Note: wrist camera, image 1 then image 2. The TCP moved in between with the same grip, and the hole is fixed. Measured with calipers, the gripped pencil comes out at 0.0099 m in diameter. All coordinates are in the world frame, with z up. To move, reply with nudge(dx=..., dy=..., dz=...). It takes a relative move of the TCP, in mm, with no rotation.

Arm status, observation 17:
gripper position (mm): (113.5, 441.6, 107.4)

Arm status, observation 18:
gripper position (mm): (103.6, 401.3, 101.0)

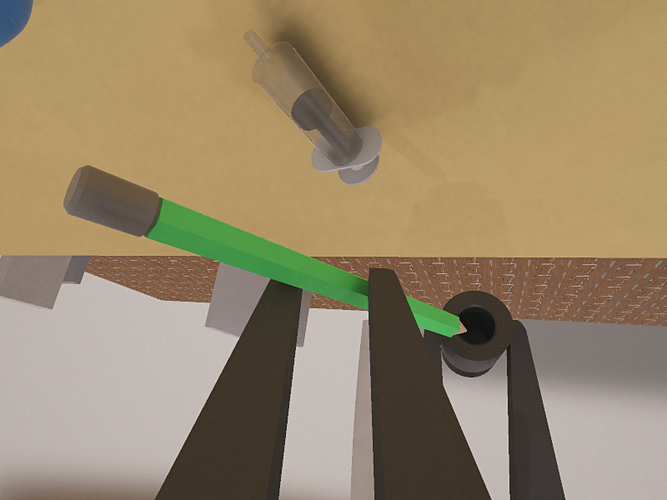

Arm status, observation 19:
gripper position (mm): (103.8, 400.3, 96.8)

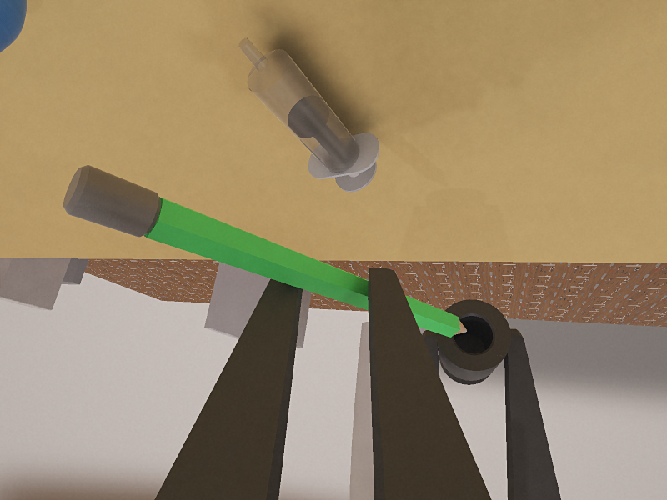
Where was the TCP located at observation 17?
(113.5, 441.6, 107.4)
